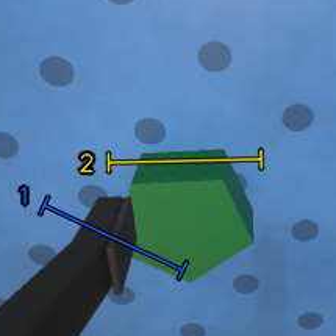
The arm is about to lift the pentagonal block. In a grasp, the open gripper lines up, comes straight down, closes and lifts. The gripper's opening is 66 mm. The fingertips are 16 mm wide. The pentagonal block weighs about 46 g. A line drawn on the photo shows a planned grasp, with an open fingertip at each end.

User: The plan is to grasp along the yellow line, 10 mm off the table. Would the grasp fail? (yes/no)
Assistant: no
